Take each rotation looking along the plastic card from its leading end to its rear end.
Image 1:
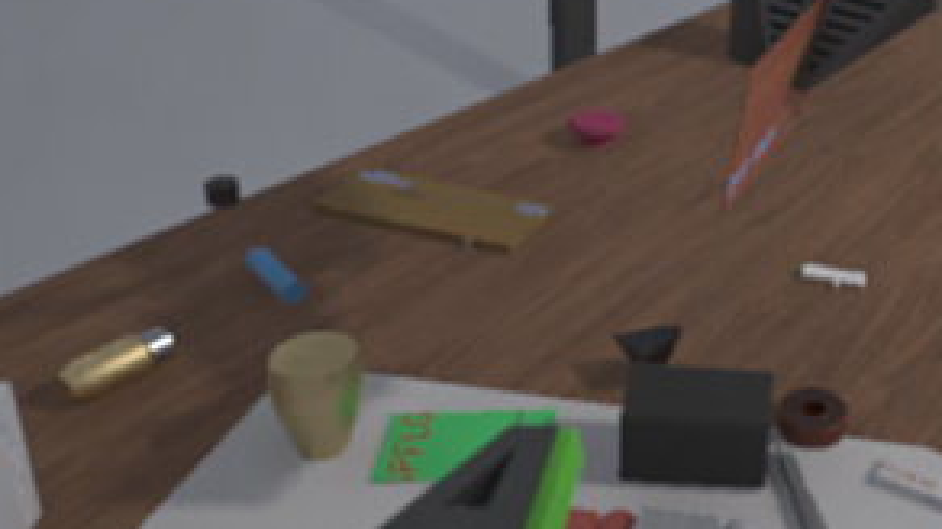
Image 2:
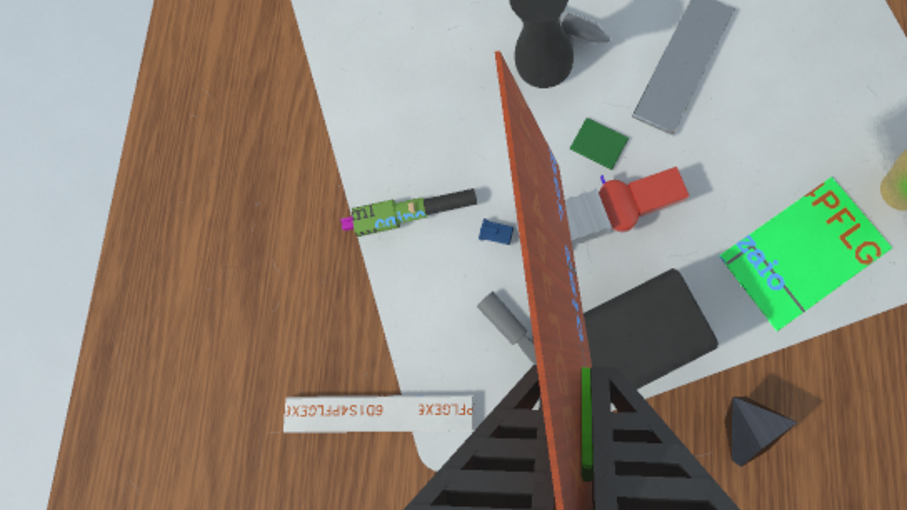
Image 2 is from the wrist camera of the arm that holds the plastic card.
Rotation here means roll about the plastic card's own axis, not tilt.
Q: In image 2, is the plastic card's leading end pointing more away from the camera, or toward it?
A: Away
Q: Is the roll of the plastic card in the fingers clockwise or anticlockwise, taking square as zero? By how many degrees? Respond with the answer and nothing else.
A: Clockwise, 9 degrees
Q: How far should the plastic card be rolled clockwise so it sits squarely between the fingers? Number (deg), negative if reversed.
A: -9
